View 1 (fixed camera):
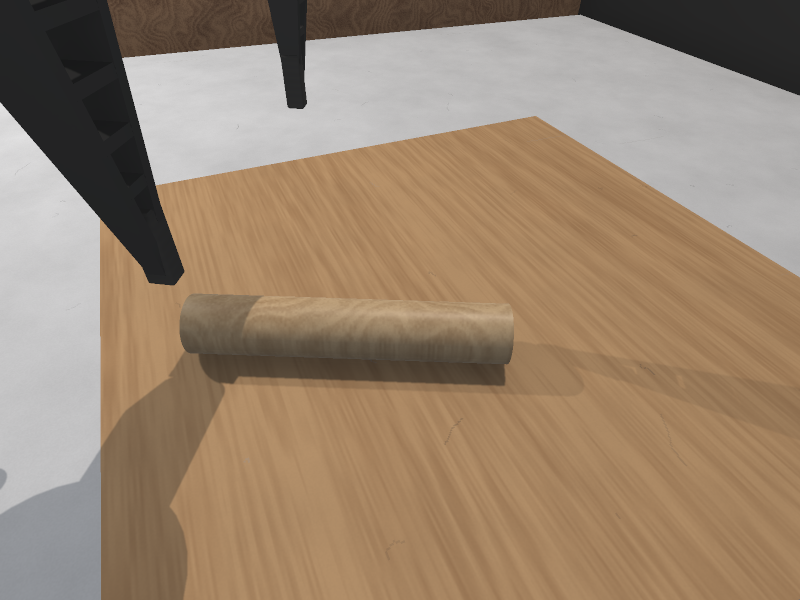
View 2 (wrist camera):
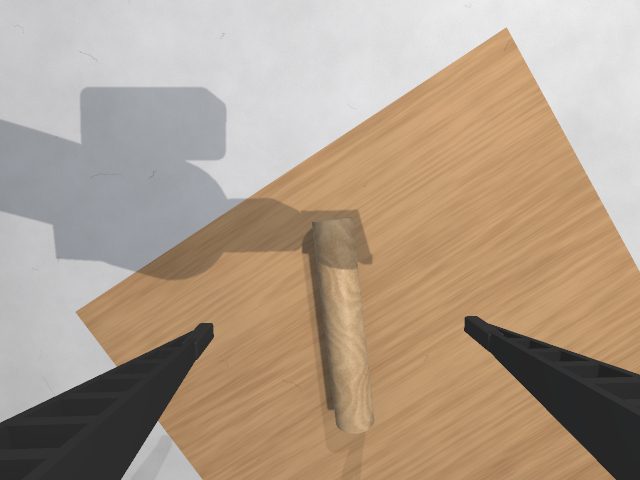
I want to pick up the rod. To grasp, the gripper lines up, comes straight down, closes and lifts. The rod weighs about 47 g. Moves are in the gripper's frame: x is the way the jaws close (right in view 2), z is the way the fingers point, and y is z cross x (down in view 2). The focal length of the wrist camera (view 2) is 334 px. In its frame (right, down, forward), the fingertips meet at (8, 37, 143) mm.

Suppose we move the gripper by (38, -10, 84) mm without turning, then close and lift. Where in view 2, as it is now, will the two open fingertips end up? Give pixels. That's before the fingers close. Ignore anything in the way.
(306, 267) and (463, 263)

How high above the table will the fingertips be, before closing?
9 mm

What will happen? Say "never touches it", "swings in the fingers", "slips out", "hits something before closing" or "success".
success
